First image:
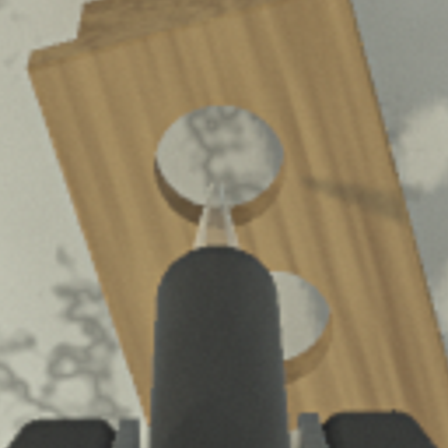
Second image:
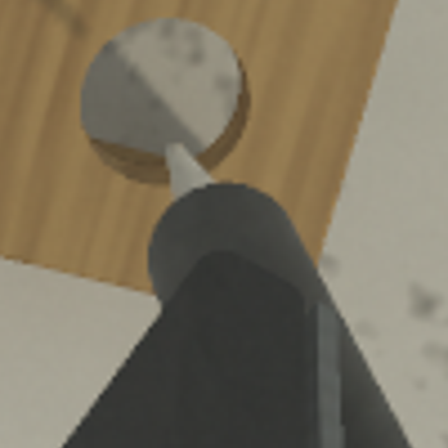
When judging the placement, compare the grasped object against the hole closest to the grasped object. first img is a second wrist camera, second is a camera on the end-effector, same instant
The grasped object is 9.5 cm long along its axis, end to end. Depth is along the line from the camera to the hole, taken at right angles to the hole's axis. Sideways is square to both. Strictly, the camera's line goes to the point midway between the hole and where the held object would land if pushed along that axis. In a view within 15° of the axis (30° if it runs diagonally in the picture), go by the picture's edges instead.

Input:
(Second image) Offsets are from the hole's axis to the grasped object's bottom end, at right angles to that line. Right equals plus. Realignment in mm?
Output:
0.9 mm
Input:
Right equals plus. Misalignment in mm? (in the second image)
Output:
-0.9 mm
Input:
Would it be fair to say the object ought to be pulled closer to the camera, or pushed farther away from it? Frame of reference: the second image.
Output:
pulled
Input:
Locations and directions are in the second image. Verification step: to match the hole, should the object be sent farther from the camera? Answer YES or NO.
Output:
NO
